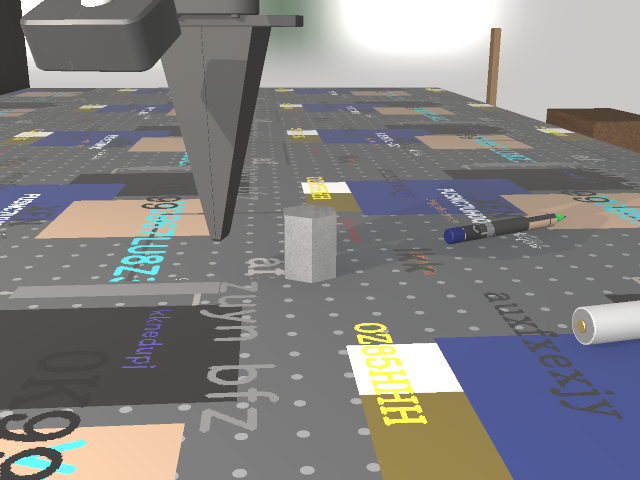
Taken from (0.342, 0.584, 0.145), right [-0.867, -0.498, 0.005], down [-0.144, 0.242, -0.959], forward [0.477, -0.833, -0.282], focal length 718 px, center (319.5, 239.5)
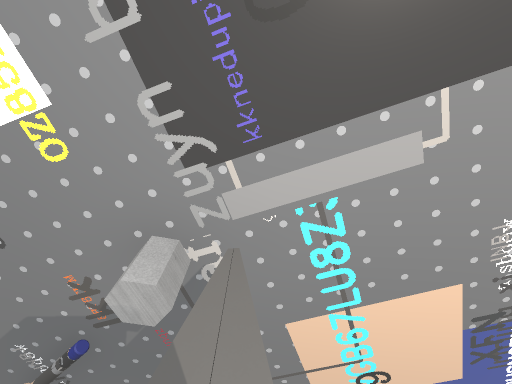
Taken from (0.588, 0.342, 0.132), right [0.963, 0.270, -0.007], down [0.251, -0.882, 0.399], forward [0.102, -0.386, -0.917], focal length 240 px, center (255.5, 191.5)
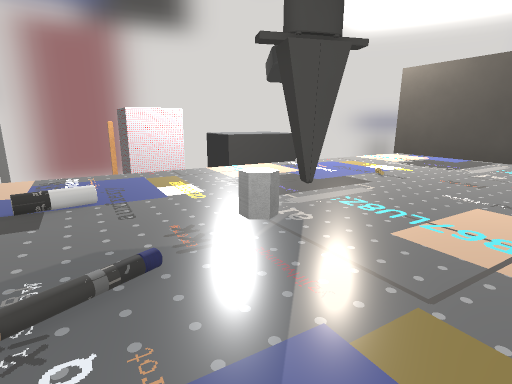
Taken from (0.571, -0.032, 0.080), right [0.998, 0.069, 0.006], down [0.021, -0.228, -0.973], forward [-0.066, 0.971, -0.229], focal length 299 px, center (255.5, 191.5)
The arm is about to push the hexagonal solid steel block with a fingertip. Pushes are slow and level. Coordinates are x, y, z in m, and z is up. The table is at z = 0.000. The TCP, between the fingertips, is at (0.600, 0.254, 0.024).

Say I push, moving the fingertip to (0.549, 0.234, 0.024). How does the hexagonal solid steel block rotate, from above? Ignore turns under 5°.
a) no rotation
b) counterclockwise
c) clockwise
b

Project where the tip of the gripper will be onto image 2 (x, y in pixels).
(139, 265)

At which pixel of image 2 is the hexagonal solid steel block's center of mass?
(153, 277)

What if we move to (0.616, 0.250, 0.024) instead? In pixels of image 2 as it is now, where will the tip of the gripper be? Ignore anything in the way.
(260, 269)
